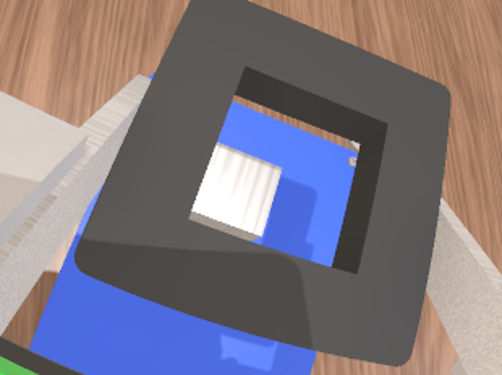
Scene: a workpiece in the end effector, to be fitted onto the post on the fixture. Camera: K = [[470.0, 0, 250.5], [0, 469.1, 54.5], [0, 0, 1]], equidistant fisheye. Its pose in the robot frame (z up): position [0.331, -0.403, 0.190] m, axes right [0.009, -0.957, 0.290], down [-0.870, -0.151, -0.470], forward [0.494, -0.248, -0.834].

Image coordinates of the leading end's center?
(278, 184)
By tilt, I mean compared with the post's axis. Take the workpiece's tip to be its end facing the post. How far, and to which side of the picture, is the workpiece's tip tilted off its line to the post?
2.5° to the right
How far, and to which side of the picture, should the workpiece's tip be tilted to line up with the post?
2.5° to the left
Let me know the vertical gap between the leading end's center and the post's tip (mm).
33.8 mm
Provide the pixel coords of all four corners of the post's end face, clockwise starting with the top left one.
(214, 140), (282, 168), (261, 236), (189, 209)
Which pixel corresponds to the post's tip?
(237, 188)
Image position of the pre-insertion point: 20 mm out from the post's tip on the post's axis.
(259, 170)
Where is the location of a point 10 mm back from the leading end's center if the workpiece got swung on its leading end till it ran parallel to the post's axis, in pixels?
(295, 173)
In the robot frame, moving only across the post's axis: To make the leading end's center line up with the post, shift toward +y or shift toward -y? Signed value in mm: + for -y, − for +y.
0.0
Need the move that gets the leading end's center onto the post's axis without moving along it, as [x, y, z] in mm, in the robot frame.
[6.8, 0.0, 0.0]
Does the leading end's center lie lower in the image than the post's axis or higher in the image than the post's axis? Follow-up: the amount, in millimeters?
lower, 6.8 mm
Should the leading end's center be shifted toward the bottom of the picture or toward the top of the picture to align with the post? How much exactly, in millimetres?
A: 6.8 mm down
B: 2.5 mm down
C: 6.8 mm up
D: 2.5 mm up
C
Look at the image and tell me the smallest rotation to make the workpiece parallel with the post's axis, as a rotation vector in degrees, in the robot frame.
[2, 0, 0]
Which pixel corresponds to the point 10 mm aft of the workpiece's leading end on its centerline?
(293, 173)
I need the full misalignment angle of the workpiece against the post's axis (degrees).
2.5°
